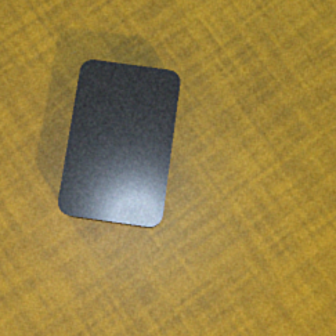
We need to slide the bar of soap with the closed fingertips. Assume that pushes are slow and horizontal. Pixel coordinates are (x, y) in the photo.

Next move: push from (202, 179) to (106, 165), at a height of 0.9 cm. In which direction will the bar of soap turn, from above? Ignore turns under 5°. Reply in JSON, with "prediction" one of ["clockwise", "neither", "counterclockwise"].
{"prediction": "clockwise"}
